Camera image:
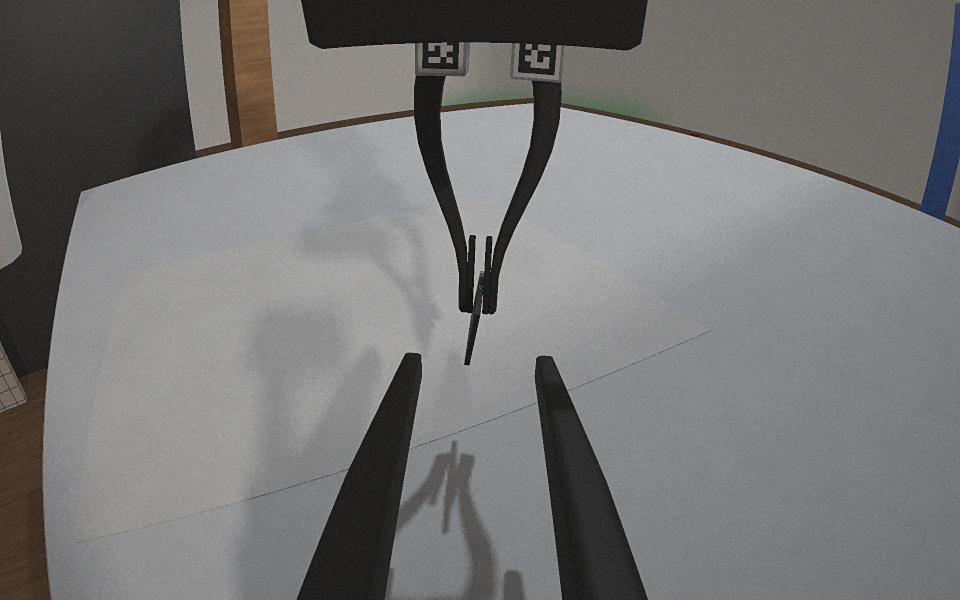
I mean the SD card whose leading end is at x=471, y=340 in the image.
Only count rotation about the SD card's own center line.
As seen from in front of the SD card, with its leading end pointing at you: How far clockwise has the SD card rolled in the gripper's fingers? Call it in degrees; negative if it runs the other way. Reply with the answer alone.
8

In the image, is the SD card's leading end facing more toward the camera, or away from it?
Toward

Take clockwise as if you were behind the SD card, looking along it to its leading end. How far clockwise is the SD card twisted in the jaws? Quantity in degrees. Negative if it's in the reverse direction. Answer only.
-8
